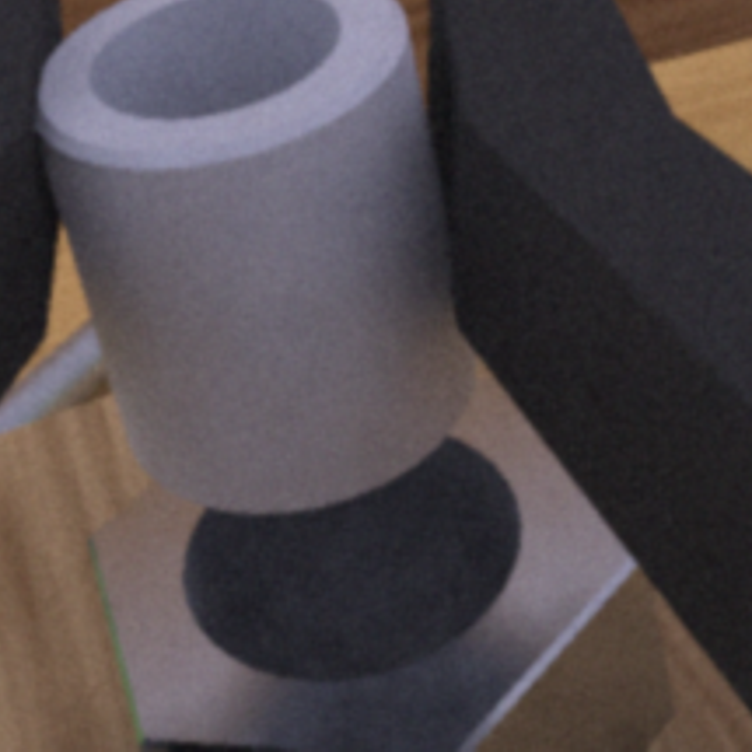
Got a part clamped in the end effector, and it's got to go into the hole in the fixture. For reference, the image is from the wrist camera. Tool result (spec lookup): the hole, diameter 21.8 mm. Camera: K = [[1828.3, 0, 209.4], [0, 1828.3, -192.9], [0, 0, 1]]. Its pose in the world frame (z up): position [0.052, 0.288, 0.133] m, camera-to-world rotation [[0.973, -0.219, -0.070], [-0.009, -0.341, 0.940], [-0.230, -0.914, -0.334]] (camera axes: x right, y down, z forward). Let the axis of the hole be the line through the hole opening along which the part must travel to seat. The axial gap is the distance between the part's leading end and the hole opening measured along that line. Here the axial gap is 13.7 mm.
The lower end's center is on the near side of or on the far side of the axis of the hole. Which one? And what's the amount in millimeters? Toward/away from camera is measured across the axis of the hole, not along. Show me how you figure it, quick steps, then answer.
Lower end at (298, 381), hole at (349, 541)
Gap along the axis ≈ 13.7 mm
Pushed straight in, it lands at (345, 559)
Its miss has a component of 16.3 px to the near side
Scale that way ≈ 11.51 px/mm
Offset = 16.3 / 11.51 = 1.4 mm
So: 1.4 mm to the near side
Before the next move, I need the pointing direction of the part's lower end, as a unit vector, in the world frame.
[-0.01, 0.01, -1.00]
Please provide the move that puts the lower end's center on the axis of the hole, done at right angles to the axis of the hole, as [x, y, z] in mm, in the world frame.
[0.4, 1.5, 0.0]
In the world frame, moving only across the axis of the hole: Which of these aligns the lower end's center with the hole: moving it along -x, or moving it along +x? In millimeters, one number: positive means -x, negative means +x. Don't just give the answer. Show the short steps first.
Move right ≈ 0.5 mm, along [0.99, 0.11, 0.00]
Move to the far side ≈ 1.4 mm, along [-0.11, 0.99, 0.00]
x: 0.5 × 0.99 + 1.4 × -0.11 = 0.3 mm
So: -0.3
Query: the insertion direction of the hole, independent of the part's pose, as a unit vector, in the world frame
[0.00, 0.00, -1.00]
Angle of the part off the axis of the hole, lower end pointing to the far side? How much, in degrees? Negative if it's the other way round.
1
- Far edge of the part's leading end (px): (272, 279)
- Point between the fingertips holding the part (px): (245, 37)
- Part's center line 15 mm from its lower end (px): (245, 170)
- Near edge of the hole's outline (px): (384, 673)
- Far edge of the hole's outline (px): (320, 432)
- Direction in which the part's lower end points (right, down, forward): [0.22, 0.91, 0.35]
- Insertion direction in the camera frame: [0.23, 0.91, 0.33]
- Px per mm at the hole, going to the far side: 11.4
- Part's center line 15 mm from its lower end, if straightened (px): (242, 169)
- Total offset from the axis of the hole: 1.5 mm
